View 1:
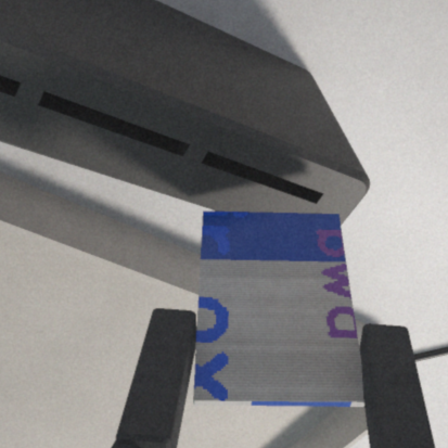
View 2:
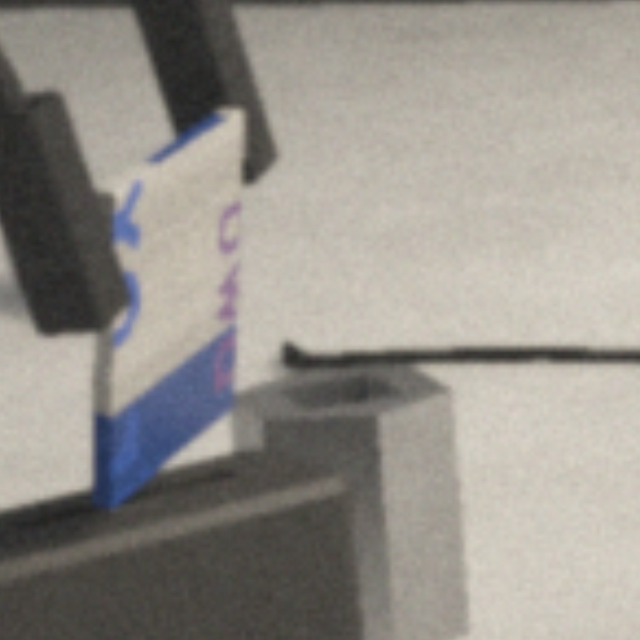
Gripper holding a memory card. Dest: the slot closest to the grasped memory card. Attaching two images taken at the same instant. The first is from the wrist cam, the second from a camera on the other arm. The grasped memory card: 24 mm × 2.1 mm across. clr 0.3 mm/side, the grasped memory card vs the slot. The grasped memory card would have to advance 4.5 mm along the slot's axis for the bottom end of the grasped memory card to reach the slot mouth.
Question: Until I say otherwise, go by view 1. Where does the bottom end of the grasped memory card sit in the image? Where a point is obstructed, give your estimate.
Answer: (270, 215)
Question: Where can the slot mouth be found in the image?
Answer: (265, 179)
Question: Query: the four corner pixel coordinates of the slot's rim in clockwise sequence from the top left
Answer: (208, 151), (324, 193), (316, 204), (200, 163)
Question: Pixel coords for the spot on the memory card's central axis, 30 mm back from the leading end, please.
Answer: (279, 389)
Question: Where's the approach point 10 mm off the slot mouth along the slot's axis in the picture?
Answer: (276, 216)
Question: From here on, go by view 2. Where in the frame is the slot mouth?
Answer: (126, 499)
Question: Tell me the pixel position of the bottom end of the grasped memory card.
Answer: (165, 456)
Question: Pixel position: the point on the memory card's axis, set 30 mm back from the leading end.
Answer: (171, 169)
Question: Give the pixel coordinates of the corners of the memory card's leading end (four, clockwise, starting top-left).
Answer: (91, 505), (215, 405), (234, 410), (110, 510)
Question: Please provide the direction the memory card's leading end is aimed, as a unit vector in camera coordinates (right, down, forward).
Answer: [-0.03, 0.91, 0.41]
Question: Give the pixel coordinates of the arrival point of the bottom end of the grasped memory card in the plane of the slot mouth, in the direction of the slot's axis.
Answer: (169, 500)
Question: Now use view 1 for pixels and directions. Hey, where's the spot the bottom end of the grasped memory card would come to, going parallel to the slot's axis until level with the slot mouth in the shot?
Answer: (265, 198)
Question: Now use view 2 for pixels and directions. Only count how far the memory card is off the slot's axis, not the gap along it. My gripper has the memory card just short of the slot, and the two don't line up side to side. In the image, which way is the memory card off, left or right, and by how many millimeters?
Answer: Right, 4.1 mm
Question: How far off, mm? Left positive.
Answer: -4.1 mm
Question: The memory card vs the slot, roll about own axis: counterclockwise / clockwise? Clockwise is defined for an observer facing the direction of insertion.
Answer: counterclockwise
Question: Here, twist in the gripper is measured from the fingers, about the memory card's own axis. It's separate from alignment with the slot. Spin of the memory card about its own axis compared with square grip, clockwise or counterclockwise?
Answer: clockwise
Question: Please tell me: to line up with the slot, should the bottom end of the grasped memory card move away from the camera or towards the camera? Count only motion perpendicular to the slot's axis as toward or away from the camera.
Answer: away
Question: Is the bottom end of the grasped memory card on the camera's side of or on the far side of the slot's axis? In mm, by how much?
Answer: camera's side, 2.1 mm
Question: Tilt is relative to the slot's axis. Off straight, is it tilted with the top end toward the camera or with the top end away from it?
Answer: Top toward
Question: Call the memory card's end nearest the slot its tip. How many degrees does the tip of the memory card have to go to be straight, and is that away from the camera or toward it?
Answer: 14°, toward the camera
